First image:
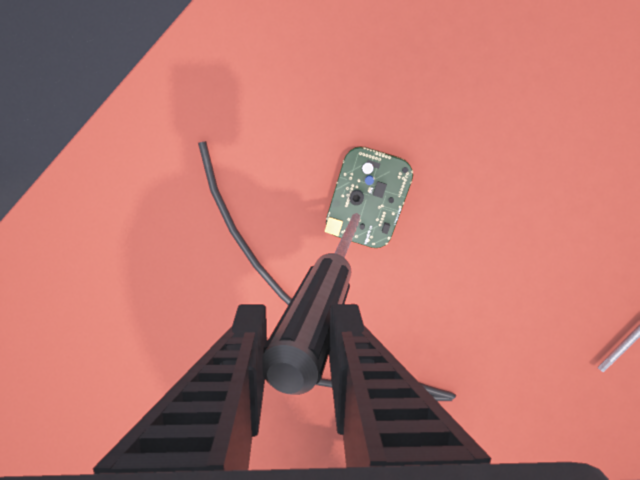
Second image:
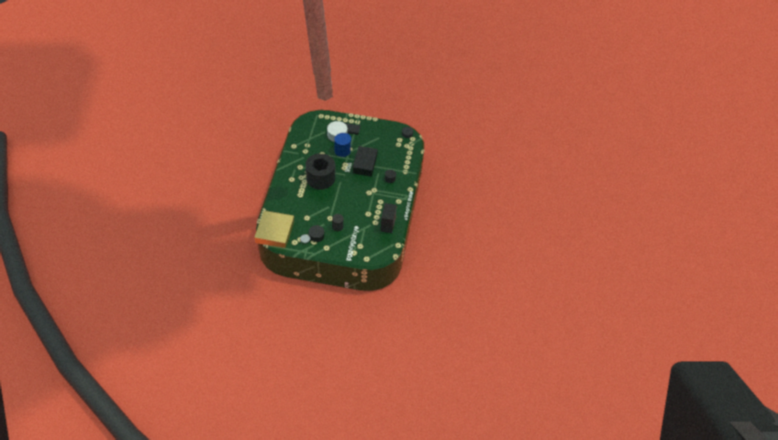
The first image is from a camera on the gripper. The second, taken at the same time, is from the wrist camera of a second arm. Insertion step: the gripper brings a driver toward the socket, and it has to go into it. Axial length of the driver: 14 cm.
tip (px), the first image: [356, 216]
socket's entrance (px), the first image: [356, 198]
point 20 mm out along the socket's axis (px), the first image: [354, 204]
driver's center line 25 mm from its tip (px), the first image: [350, 230]
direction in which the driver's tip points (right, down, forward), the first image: [0.21, -0.34, 0.92]
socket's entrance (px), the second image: [320, 164]
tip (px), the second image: [325, 95]
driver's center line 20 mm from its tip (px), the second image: [318, 45]
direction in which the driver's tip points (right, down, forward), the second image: [0.02, 0.55, 0.84]
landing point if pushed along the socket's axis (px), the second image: [326, 173]
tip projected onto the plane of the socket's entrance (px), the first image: [358, 204]
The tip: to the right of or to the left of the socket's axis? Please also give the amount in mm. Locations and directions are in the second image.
2 mm right
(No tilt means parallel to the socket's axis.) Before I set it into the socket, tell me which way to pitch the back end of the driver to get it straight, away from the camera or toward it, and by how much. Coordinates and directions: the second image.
Away from the camera by 4°
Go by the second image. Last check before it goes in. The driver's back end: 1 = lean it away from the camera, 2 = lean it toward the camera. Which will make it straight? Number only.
1
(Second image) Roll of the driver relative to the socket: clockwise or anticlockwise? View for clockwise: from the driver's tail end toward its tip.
anticlockwise
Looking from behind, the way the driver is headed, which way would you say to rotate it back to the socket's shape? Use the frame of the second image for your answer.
Clockwise.
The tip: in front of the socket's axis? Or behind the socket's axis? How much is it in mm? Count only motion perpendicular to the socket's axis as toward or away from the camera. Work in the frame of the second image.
4 mm in front
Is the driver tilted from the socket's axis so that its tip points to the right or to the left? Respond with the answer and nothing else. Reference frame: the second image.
right
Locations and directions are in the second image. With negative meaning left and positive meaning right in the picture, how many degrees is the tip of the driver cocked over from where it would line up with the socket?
4°
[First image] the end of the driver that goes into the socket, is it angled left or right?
right
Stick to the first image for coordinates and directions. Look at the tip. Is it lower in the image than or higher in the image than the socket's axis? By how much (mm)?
4 mm lower
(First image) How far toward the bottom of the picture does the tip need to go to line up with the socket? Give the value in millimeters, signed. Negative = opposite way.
-4
